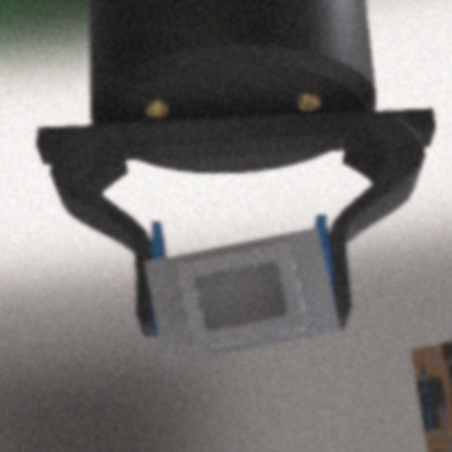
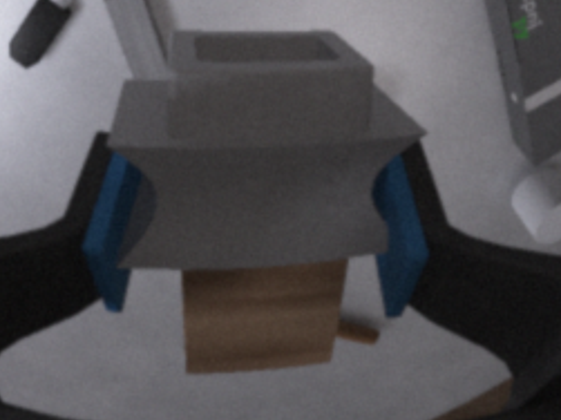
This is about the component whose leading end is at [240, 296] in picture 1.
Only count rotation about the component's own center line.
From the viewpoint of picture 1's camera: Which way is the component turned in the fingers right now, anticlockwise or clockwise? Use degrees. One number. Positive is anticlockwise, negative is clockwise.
9
